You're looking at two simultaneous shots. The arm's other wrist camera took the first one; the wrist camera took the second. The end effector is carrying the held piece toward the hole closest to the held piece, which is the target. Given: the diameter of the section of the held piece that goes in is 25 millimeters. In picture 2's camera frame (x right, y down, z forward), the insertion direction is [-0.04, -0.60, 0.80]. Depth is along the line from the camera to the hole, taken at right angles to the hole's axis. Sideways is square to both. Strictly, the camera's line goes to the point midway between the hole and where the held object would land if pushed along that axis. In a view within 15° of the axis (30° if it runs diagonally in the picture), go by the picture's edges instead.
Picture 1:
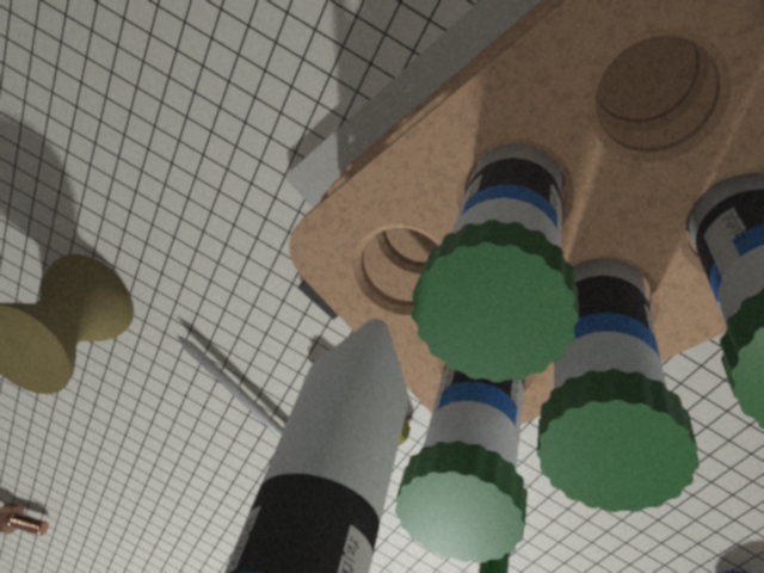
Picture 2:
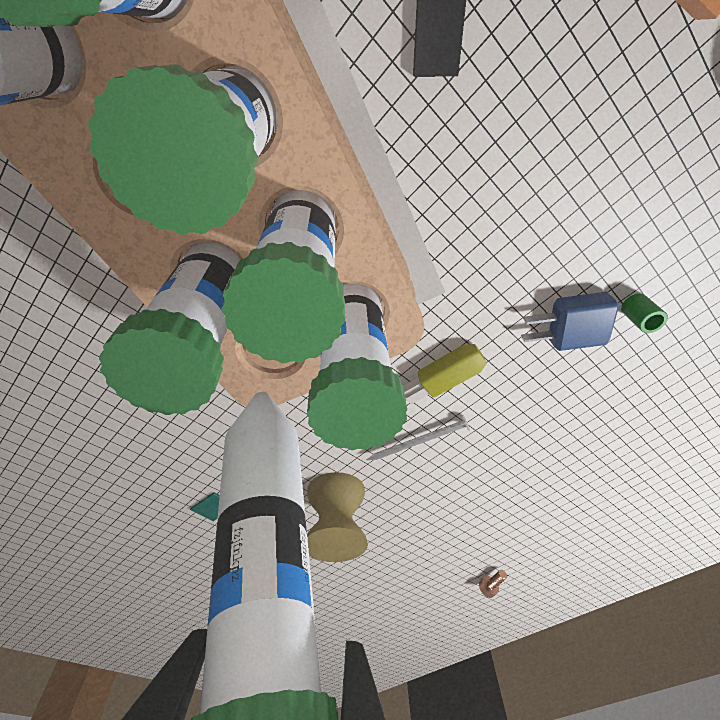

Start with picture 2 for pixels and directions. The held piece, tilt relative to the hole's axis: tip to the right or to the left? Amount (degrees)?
8° left
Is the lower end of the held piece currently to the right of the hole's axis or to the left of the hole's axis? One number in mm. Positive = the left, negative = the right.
0
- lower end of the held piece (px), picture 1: (377, 327)
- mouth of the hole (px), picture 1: (402, 271)
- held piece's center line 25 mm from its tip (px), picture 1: (354, 398)
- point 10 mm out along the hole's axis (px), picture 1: (394, 287)
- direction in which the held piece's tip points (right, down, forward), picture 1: [0.21, -0.62, 0.76]
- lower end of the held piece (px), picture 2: (262, 397)
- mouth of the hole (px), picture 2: (271, 352)
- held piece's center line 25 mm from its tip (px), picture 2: (262, 445)
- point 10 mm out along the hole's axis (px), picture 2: (267, 365)
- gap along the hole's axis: 30 mm
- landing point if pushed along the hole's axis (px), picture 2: (271, 352)
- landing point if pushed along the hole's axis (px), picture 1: (402, 272)
